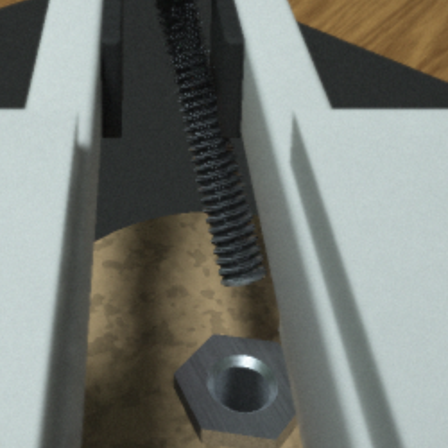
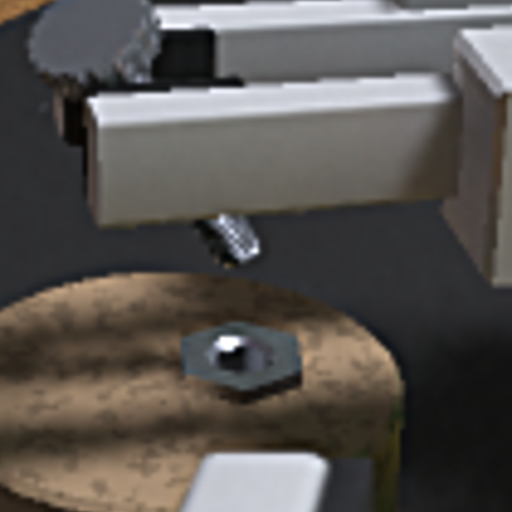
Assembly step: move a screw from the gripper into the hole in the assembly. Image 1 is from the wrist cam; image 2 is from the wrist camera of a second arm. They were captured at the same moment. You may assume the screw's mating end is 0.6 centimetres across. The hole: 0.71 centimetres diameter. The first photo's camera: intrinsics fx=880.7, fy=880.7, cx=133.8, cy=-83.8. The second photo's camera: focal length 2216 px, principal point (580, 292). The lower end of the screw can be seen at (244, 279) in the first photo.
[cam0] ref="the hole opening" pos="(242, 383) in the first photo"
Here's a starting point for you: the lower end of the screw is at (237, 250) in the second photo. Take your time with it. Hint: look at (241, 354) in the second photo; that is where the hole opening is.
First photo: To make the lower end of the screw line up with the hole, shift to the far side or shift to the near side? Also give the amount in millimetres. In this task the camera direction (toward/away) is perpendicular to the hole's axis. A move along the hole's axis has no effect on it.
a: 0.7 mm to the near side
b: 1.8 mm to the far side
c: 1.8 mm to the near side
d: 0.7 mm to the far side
a
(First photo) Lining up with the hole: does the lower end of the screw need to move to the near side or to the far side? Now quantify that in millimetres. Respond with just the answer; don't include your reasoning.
near side, 0.7 mm
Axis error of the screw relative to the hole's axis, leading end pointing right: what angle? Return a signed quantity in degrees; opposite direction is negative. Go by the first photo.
18
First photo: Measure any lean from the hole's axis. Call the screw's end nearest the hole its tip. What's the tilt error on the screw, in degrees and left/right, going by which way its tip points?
18° right
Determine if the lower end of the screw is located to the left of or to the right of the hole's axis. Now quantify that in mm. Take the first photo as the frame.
left, 0.3 mm
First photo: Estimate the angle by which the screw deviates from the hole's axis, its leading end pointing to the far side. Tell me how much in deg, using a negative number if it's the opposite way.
-27
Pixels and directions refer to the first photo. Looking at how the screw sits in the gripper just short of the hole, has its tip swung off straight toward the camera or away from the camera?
Its tip has swung 27° toward the camera.
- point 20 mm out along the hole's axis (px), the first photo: (248, 251)
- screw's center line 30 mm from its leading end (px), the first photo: (184, 37)
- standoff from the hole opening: 15.3 mm
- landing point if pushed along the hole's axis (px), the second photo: (235, 356)
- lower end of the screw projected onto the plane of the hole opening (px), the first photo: (239, 378)
